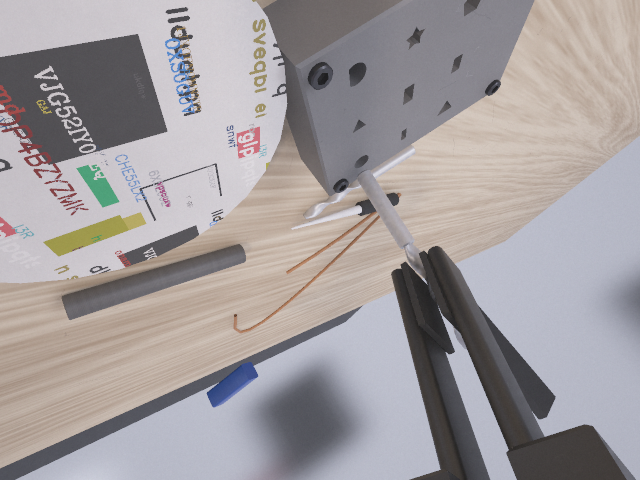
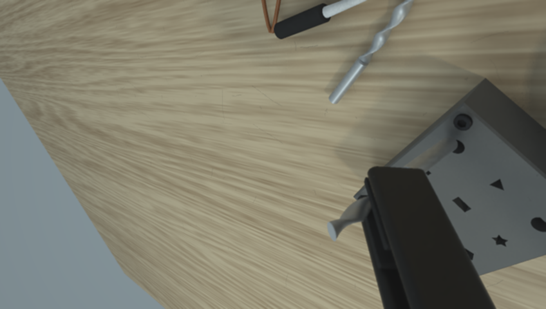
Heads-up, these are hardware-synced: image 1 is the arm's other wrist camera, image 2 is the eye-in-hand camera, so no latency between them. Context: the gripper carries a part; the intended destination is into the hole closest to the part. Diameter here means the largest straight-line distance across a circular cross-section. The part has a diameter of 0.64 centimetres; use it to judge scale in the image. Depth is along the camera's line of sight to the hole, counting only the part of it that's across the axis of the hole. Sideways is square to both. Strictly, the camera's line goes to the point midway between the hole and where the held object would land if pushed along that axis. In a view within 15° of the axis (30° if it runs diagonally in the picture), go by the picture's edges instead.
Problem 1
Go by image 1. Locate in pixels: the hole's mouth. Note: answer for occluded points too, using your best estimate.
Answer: (361, 161)

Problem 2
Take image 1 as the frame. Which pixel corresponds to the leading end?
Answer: (362, 173)

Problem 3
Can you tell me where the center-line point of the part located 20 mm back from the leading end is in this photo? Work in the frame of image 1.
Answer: (388, 214)

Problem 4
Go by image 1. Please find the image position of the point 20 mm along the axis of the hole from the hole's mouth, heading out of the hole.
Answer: (392, 197)

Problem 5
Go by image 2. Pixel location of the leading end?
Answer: (450, 142)

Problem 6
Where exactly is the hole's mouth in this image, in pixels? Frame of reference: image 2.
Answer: (456, 146)

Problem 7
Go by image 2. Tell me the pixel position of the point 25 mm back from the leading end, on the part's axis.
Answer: (419, 165)

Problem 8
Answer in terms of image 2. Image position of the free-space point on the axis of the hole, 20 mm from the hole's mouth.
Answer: (435, 172)

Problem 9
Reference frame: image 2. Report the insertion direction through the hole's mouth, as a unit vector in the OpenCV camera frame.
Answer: [0.66, -0.51, 0.55]

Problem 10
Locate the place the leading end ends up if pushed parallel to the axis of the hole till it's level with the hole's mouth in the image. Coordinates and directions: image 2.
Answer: (453, 139)

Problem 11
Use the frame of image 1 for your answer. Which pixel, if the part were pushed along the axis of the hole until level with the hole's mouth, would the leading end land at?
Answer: (358, 168)

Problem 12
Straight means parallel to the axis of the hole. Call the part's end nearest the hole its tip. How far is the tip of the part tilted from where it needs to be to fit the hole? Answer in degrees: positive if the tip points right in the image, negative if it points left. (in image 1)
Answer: +7°

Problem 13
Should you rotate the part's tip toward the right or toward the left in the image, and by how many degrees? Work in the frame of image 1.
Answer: Toward the left, 7°

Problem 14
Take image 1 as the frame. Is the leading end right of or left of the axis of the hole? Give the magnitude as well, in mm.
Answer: 2.7 mm left

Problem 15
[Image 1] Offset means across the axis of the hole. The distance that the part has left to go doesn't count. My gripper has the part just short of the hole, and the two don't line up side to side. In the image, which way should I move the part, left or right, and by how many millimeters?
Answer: Right, 2.7 mm

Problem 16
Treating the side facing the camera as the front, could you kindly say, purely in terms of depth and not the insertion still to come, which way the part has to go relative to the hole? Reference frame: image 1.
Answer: Toward the front

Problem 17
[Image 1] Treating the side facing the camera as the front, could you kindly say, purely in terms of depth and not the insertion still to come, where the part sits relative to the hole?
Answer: Behind it

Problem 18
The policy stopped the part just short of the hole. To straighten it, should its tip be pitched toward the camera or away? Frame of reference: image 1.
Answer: Its tip should be pitched away from the camera.
